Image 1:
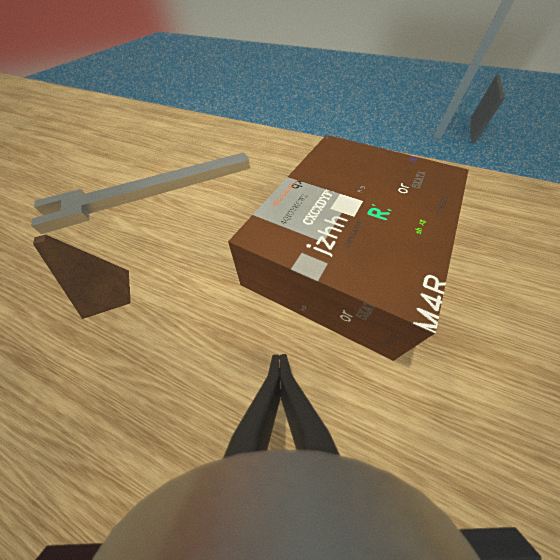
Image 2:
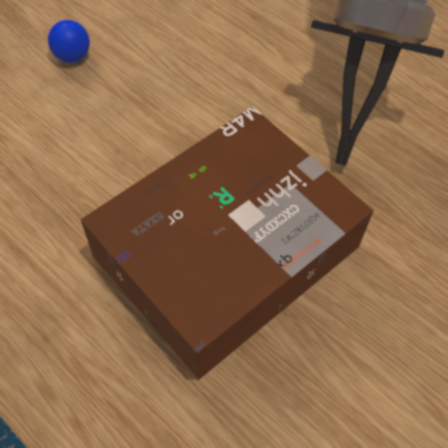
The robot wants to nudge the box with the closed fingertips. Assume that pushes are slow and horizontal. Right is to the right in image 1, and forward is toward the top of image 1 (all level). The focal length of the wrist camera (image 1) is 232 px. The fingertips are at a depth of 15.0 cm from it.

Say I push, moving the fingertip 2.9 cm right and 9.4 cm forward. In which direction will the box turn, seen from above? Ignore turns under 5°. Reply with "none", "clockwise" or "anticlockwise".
clockwise
